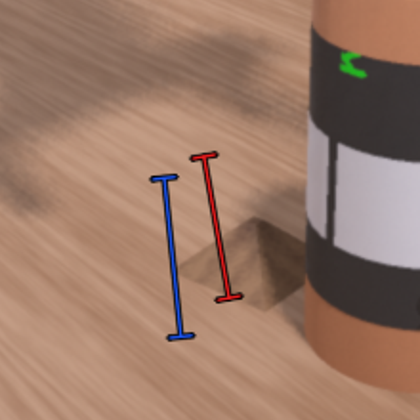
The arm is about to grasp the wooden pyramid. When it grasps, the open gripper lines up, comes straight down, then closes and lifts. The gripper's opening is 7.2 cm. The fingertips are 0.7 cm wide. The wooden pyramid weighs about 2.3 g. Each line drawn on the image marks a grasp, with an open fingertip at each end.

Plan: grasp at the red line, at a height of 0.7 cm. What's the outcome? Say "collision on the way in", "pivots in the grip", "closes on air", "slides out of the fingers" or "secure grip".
slides out of the fingers
